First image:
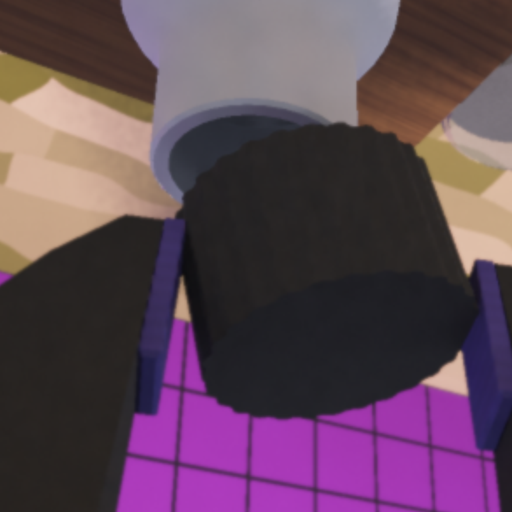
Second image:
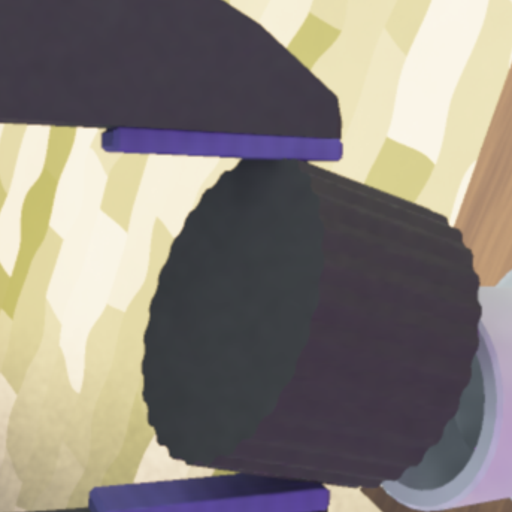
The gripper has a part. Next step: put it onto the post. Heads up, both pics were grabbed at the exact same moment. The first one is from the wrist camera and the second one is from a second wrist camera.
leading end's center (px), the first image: (304, 213)
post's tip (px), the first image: (254, 170)
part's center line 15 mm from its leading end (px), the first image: (335, 323)
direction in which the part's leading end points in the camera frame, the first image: [-0.24, -0.83, 0.51]
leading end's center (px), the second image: (382, 343)
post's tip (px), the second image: (419, 396)
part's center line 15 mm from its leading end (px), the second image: (259, 311)
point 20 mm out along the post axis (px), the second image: (261, 409)
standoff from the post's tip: 5.5 mm
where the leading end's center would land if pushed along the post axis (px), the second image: (421, 341)
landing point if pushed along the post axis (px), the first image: (305, 173)
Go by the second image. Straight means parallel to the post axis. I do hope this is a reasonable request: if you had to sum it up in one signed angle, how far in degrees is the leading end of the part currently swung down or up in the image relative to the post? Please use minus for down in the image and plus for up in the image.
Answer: -13°
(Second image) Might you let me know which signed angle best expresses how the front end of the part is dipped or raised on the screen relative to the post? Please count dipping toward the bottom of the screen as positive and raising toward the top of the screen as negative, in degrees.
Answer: +13°
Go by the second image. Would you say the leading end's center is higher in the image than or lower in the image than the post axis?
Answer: higher
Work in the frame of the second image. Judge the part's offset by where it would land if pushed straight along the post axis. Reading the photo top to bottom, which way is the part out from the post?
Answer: Toward the top
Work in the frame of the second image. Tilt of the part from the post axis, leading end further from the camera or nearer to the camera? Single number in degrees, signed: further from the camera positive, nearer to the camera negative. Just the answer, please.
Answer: -2
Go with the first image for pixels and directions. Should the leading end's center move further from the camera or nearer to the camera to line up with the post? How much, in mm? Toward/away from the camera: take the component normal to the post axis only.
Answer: nearer, 0.3 mm
